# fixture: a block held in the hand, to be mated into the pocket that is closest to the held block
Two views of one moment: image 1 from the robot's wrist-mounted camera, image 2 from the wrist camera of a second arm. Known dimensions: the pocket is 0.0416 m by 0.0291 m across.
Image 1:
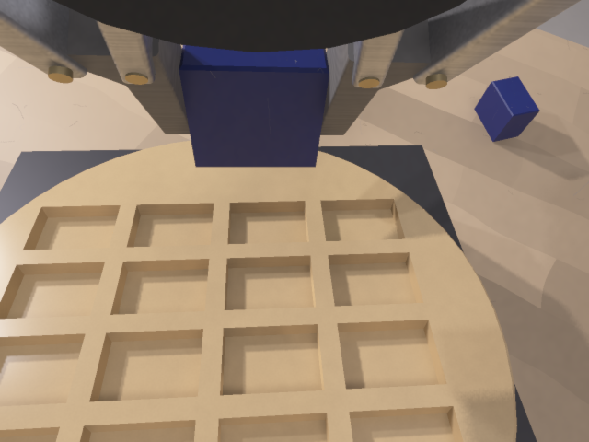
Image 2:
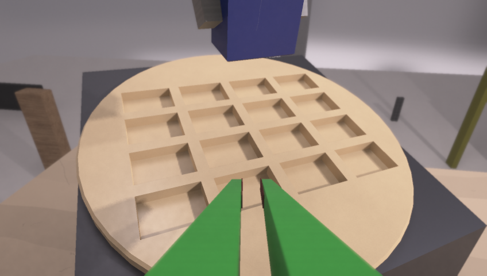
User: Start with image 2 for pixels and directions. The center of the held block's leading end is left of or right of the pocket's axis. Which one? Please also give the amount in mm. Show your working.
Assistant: Leading end at (252, 49), pocket at (231, 148)
Gap along the axis ≈ 81.3 mm
Pushed straight in, it lands at (237, 151)
Its miss has a component of 6.5 px right
Scale that way ≈ 1.33 px/mm
Offset = 6.5 / 1.33 = 4.9 mm
Answer: right, 4.9 mm
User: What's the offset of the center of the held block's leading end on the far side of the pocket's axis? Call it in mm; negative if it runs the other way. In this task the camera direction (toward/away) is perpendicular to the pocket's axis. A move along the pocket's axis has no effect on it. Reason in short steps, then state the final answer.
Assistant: Image 2: leading end at (252, 49), pocket at (231, 148)
Image 1: leading end at (256, 140), pocket at (269, 281)
Let g be the gap along the axis, d the offset away from image 2's camera, and s the offset to the right in image 2
s ≈ 4.9 mm
In image 2 it looks 55.7 mm out along the axis: 0.7 g + 0.71 d - 0.01 s = 55.7
In image 1 it looks 47.8 mm out along the axis: 0.54 g - 0.76 d + 0.36 s = 47.8
Solving: g = 82.0 mm, d = -2.3 mm
Answer: -2.3
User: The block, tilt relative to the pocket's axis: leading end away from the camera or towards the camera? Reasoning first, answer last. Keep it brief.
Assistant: Leading end at (252, 49)
20 mm back along its center line: (255, 11)
If it were straight, that would be at (257, 12)
The difference has a component of 0.8 px away from the camera
At about 0.66 px/mm, that's 0.8 / 0.66 = 1.2 mm
Its rear end leans asin(1.2 / 20) = 3° that way, so its leading end points towards the camera
Answer: towards
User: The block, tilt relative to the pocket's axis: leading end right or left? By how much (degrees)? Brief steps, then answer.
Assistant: Leading end at (252, 49)
20 mm back along its center line: (255, 11)
If it were straight, that would be at (257, 12)
The difference has a component of 2.5 px left
At about 1.98 px/mm, that's 2.5 / 1.98 = 1.3 mm
Its rear end leans asin(1.3 / 20) = 4° that way, so its leading end points right
Answer: right, 4°
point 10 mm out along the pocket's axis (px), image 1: (269, 269)
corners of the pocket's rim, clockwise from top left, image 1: (226, 258), (310, 255), (315, 306), (224, 310)
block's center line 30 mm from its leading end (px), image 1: (255, 63)
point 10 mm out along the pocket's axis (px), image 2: (232, 139)
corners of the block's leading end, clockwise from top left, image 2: (213, 44), (271, 39), (291, 54), (227, 61)
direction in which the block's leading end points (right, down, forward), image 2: [-0.06, 0.78, 0.62]
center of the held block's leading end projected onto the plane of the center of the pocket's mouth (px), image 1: (262, 274)
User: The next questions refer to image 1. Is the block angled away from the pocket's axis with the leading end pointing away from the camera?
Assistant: yes
